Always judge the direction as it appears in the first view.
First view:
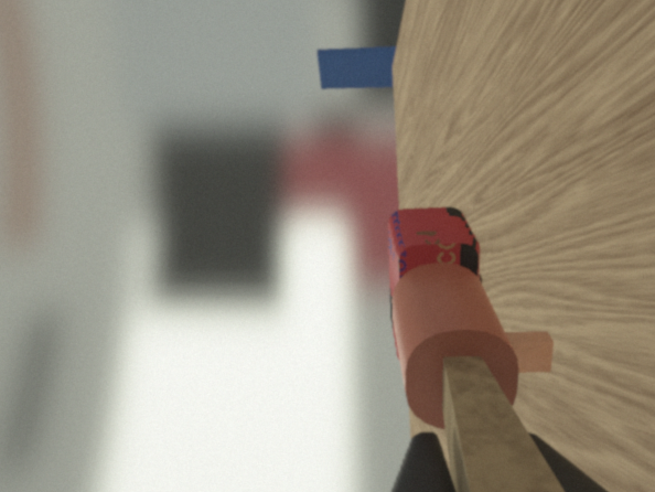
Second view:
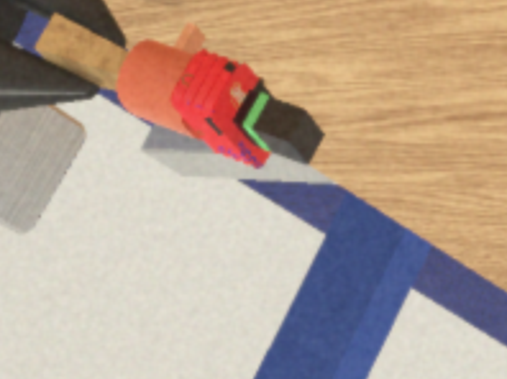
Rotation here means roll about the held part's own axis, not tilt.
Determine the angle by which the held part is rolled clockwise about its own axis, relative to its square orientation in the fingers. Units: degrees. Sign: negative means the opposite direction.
-4
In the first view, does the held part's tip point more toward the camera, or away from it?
away
